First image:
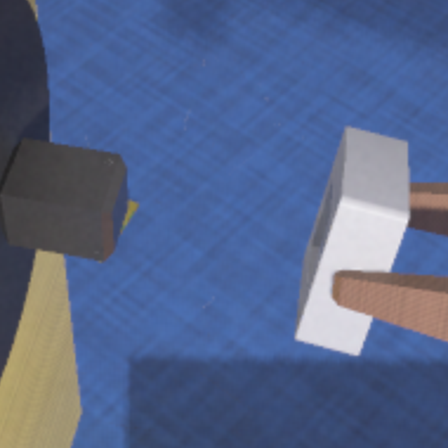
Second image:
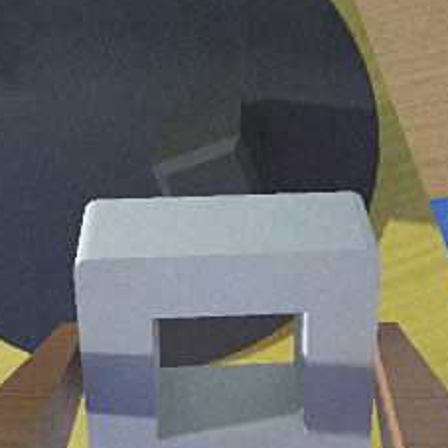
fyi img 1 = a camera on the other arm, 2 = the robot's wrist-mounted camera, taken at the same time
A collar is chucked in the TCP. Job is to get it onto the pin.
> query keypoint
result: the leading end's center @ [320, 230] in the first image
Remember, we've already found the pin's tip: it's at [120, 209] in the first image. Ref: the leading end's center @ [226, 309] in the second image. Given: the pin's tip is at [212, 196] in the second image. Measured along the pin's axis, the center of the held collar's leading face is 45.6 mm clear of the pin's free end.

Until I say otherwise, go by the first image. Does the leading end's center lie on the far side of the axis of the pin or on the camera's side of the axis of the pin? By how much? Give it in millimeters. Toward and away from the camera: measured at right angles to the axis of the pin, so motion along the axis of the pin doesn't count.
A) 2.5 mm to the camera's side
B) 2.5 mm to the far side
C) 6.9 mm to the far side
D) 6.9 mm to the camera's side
B
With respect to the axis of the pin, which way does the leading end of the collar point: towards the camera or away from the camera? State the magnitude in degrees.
Towards, 6°
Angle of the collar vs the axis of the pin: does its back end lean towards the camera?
No
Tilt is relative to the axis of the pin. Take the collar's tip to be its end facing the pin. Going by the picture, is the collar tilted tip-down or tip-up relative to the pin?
tip-up
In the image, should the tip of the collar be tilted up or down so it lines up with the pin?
down
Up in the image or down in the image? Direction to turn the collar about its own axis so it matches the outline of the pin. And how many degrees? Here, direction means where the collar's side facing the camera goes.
Down, 21°
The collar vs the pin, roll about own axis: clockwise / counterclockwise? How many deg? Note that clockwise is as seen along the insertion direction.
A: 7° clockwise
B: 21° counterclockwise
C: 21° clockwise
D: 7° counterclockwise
C
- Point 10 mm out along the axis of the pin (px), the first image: [163, 217]
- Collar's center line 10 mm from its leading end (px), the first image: [363, 241]
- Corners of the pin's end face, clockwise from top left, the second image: [163, 176], [233, 150], [260, 215], [192, 240]
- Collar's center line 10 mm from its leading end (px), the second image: [229, 354]
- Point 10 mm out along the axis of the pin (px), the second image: [210, 217]
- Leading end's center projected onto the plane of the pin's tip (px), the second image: [232, 189]
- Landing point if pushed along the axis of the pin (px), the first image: [124, 197]
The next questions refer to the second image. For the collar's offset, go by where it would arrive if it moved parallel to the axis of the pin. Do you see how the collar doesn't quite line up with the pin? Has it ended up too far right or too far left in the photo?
It's ended up too far right.
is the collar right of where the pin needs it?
yes
